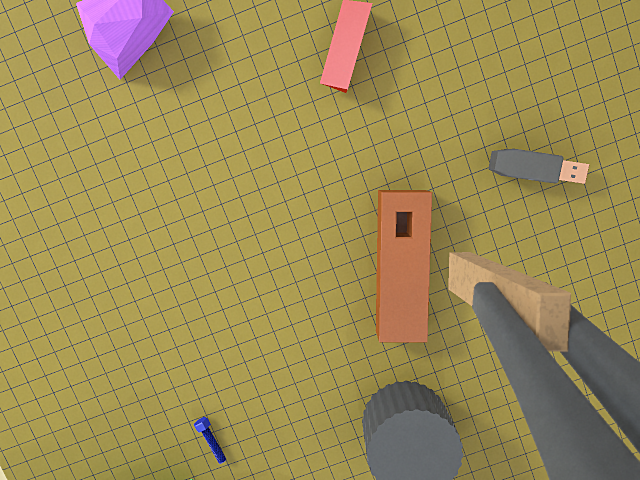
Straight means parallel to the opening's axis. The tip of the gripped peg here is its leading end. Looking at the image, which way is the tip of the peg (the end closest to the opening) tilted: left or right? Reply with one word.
left
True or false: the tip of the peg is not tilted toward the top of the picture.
True
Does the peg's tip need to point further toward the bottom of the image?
No
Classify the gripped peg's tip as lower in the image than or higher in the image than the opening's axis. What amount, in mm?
0.0 mm
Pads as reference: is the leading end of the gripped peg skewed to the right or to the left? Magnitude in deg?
left, 2°
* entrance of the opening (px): (404, 224)
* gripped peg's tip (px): (459, 270)
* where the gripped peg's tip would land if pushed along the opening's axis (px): (404, 224)
